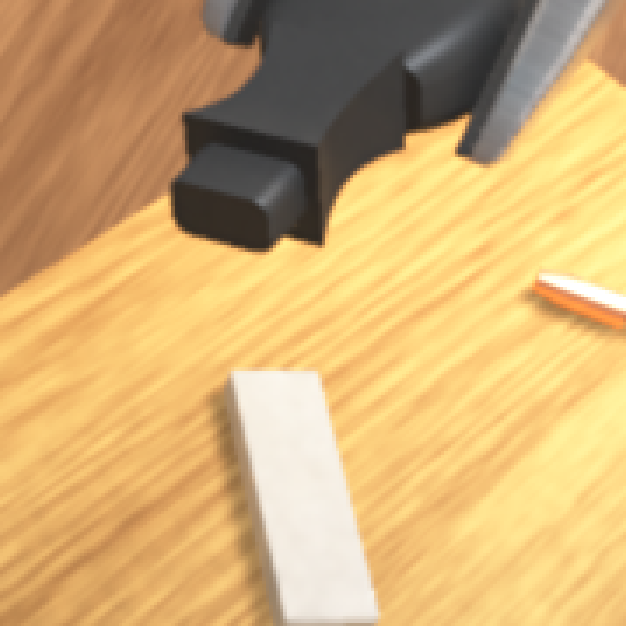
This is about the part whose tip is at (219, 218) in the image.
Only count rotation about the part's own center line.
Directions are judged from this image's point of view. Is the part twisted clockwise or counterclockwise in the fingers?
Counterclockwise

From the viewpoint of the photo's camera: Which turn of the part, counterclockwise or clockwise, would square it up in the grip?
Clockwise
